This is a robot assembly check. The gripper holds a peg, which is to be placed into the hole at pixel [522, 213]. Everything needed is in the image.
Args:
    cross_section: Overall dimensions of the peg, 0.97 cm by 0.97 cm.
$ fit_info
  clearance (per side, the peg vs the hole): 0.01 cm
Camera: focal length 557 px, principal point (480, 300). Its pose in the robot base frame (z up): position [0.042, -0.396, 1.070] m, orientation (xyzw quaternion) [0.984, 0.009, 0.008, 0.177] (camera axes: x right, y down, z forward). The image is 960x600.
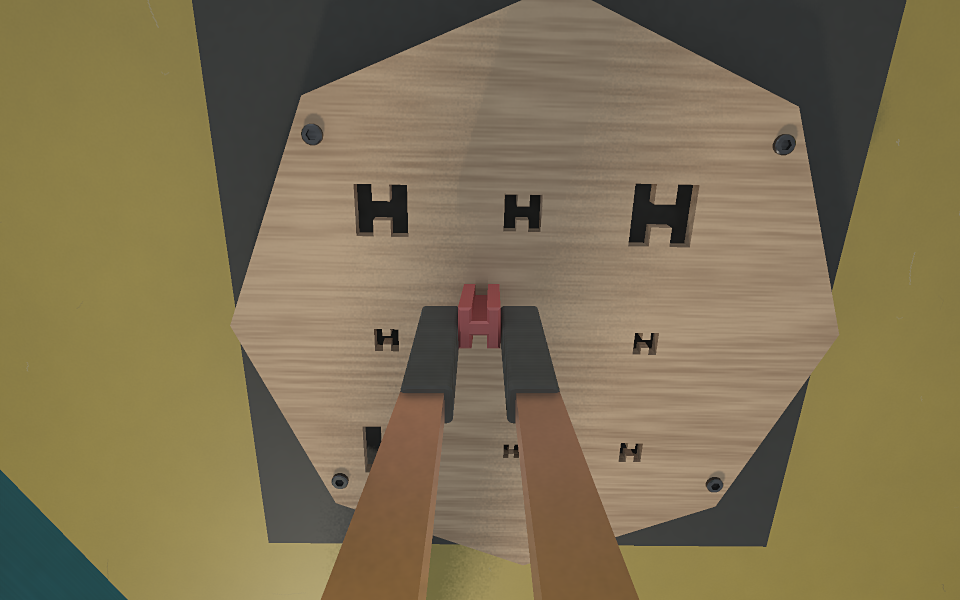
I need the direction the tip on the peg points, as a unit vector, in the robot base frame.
[0.04, -0.13, -0.99]

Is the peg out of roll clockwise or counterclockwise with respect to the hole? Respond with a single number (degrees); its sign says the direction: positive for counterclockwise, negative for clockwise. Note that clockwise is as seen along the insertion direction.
1

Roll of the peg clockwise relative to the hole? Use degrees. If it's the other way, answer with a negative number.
-1

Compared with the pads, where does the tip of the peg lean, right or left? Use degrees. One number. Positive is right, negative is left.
1

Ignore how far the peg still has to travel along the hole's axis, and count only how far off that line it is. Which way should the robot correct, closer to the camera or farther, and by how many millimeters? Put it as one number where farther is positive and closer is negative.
-21.8 mm

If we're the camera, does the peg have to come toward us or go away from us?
toward us

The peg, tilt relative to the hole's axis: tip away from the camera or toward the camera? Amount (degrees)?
Away, 8 degrees

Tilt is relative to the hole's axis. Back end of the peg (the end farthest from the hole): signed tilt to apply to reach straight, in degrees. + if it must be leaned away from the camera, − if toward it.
8°

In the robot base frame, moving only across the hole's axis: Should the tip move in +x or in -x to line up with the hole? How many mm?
+x, 10.3 mm

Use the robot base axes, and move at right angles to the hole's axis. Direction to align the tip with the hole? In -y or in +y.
+y

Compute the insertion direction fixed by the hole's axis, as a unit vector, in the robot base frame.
[0.00, 0.00, -1.00]

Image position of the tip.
(481, 300)

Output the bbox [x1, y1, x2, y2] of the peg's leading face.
[466, 285, 497, 315]

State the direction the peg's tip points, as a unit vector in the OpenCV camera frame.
[0.02, -0.22, 0.98]

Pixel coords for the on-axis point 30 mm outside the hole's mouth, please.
(534, 242)

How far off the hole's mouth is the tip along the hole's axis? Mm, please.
Can't tell exactly when looking along the axis: about 0 to 12 mm. A look from the side would help.

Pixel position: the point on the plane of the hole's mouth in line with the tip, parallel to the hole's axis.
(481, 299)

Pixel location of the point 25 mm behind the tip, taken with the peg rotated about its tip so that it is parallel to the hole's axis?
(483, 337)
